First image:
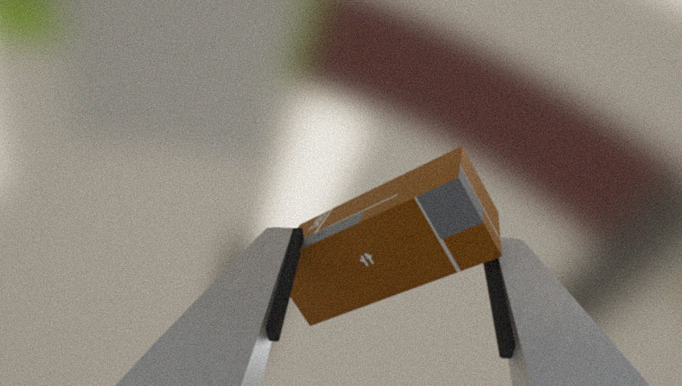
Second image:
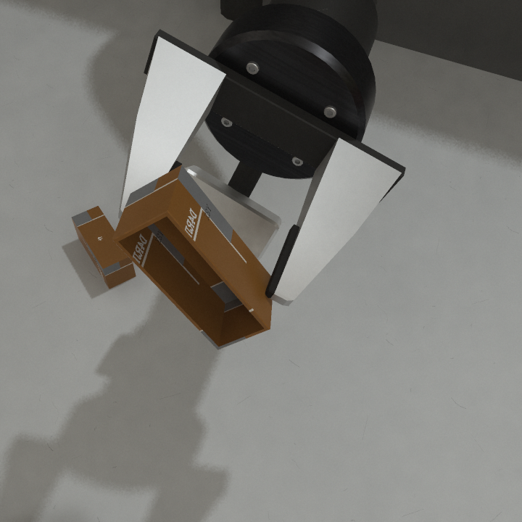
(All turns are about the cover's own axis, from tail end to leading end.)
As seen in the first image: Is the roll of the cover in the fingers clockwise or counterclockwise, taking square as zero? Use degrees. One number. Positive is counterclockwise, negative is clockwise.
32
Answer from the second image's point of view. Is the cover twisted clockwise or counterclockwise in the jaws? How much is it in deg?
clockwise, 32 degrees
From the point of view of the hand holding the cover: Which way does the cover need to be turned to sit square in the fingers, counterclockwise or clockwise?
clockwise
